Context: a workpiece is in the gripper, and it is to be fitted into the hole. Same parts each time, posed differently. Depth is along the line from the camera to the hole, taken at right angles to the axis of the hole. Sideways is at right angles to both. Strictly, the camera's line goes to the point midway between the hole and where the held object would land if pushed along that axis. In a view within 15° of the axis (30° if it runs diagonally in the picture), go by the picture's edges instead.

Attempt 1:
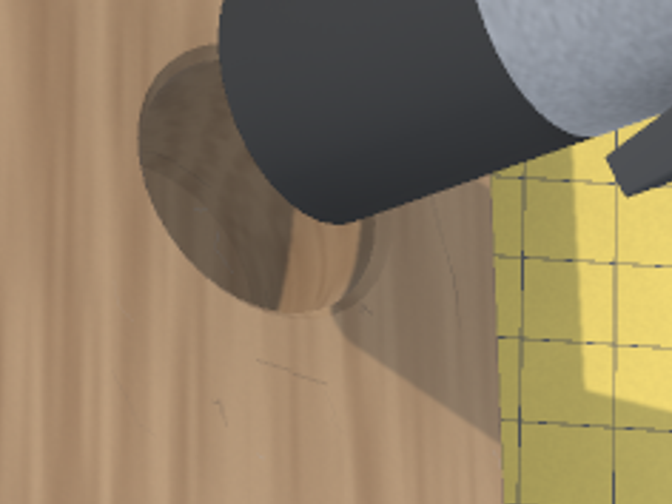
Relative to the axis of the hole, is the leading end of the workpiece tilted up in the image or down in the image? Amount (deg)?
15° up
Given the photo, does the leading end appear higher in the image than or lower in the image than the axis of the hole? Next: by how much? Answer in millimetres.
5.4 mm higher
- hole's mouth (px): (267, 179)
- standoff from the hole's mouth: 12.9 mm

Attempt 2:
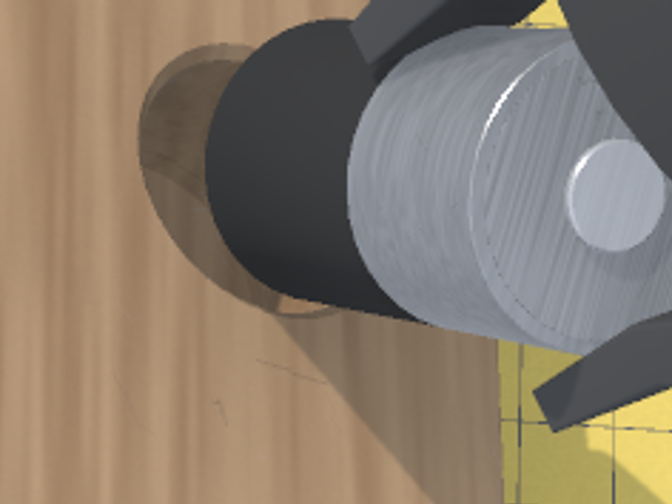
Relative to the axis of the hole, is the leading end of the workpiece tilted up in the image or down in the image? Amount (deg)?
20° up
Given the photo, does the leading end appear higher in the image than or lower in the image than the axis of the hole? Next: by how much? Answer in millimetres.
2.9 mm lower
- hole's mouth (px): (267, 179)
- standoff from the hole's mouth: 10.5 mm

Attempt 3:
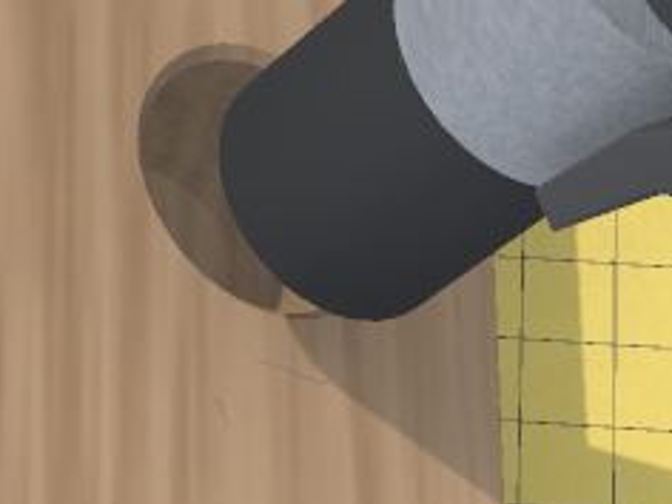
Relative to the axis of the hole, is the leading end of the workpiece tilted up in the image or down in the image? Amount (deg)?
0°
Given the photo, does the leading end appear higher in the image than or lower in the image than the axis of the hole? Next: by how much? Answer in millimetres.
6.3 mm lower
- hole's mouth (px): (267, 179)
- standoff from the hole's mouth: 8.8 mm

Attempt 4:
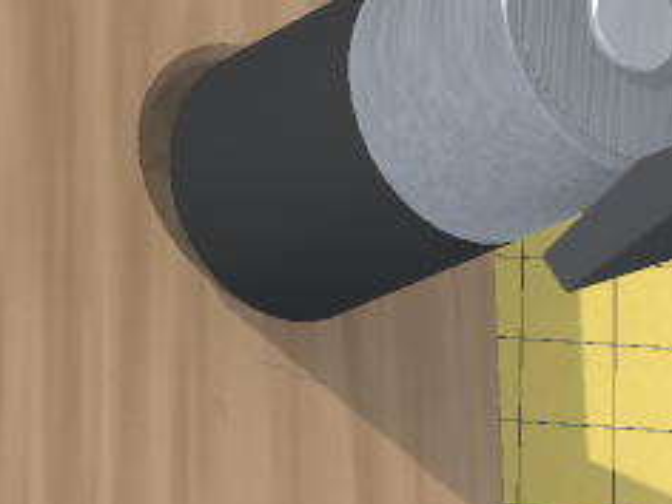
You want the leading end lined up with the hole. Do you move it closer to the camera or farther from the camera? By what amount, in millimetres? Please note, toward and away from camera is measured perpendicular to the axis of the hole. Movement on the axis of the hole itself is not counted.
3.3 mm farther
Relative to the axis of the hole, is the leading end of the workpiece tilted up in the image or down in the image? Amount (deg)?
8° up
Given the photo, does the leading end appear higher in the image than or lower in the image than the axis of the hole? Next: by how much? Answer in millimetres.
1.8 mm lower
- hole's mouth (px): (267, 179)
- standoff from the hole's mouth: 4.6 mm

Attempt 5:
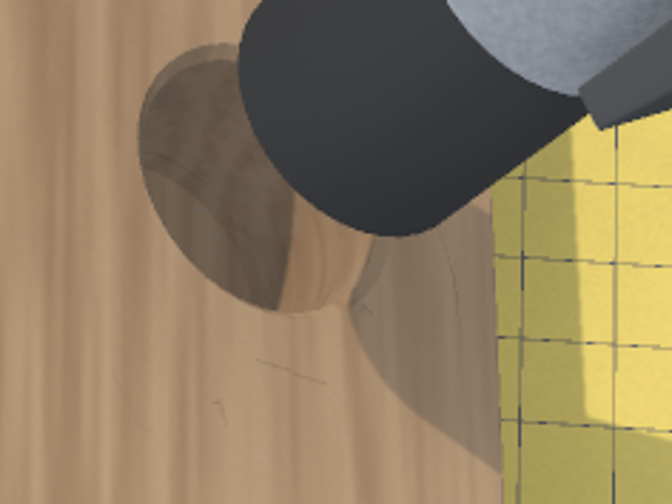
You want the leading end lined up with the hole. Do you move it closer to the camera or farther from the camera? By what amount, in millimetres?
0.0 mm
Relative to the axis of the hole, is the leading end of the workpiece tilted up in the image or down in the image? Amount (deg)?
0°
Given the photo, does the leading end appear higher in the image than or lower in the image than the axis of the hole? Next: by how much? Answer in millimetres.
0.0 mm
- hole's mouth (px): (267, 179)
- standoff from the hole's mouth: 18.3 mm

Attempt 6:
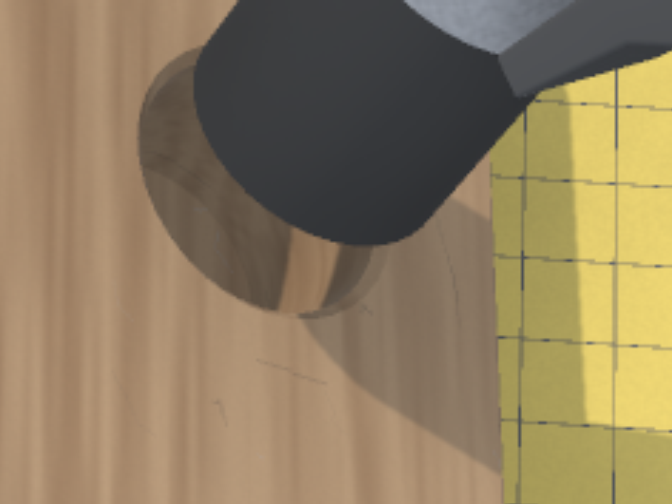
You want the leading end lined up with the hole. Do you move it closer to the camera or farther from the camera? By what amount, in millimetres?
2.2 mm farther
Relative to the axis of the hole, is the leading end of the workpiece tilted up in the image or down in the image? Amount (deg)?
9° down
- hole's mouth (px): (267, 179)
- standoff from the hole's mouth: 13.4 mm

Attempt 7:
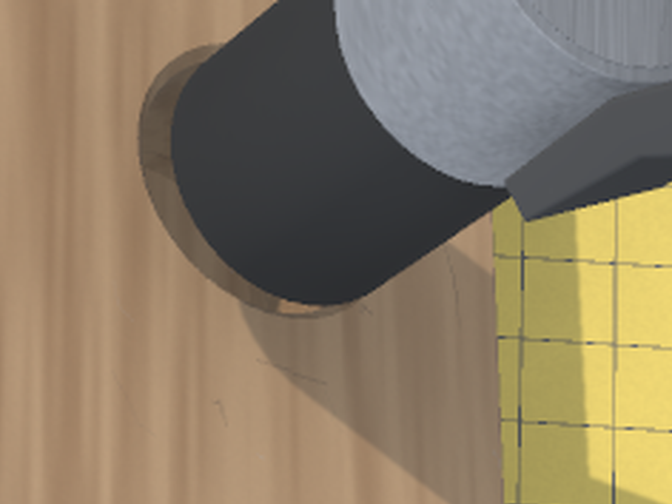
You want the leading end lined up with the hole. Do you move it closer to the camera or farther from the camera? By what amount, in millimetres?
7.3 mm farther
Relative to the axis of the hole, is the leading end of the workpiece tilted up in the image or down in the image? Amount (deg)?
1° up
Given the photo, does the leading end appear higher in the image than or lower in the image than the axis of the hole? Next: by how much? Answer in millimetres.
1.3 mm lower
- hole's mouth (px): (267, 179)
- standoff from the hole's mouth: 10.9 mm

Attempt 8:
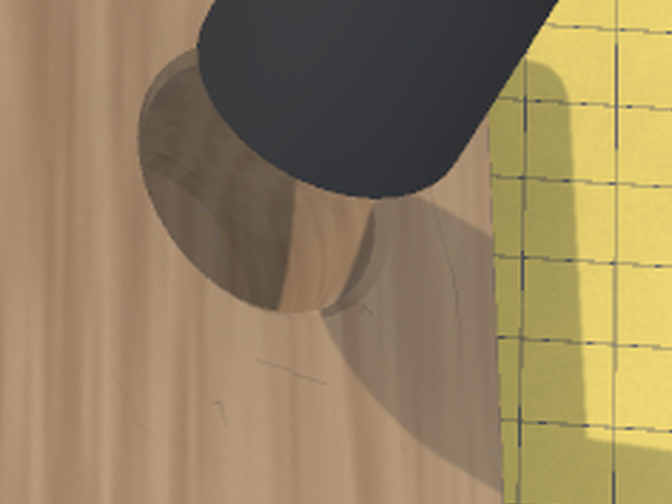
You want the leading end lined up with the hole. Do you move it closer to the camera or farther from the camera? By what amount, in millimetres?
5.0 mm farther
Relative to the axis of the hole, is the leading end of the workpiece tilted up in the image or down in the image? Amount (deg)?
16° down
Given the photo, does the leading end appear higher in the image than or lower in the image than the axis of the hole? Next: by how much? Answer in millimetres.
3.5 mm higher
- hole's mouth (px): (267, 179)
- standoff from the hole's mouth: 22.0 mm
